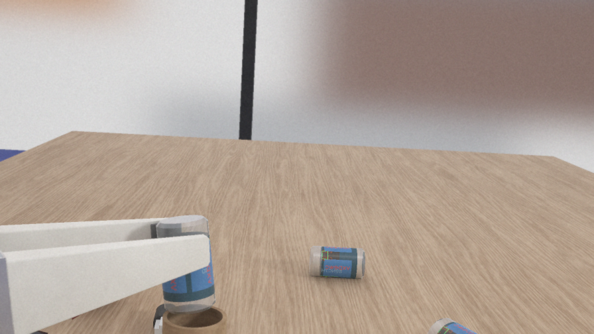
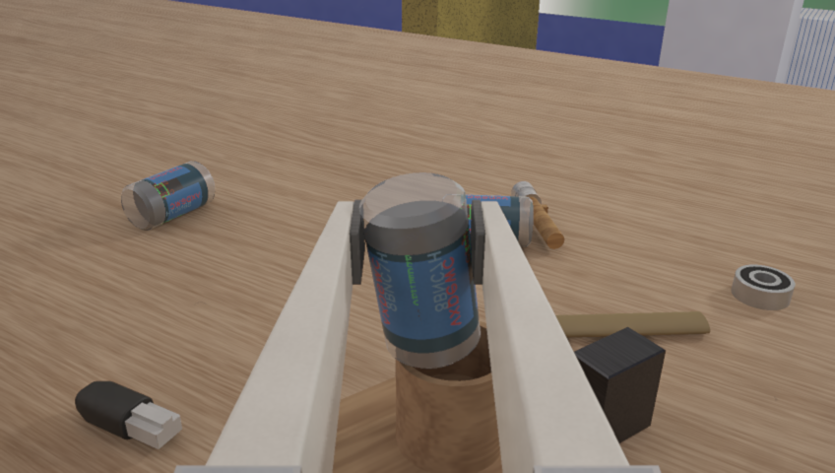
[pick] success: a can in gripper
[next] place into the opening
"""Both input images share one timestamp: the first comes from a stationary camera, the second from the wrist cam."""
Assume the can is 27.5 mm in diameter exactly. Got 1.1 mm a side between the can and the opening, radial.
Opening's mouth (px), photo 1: (195, 316)
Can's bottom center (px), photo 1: (190, 307)
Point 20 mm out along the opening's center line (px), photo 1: (196, 280)
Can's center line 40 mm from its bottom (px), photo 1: (183, 234)
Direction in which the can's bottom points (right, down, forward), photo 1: [0.08, 0.99, 0.10]
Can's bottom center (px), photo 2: (433, 340)
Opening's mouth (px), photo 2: (453, 348)
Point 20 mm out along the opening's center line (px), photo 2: (456, 289)
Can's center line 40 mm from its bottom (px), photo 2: (415, 221)
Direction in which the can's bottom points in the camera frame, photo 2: [0.13, 0.85, 0.52]
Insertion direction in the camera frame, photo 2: [-0.01, 0.89, 0.46]
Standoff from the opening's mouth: 2.7 mm
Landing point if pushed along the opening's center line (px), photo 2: (433, 348)
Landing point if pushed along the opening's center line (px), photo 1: (190, 312)
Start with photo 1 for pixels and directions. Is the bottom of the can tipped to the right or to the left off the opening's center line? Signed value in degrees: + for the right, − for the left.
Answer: 7
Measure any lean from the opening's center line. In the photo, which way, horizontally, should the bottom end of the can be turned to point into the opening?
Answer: Left
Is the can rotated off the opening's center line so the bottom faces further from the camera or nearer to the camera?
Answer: Nearer
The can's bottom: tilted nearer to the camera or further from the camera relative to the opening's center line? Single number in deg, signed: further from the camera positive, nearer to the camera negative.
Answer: -5
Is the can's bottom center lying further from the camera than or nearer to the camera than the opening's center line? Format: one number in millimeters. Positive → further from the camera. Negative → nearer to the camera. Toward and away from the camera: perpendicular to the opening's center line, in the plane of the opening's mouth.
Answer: 5.4
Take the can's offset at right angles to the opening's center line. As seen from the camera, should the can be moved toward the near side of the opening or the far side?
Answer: near
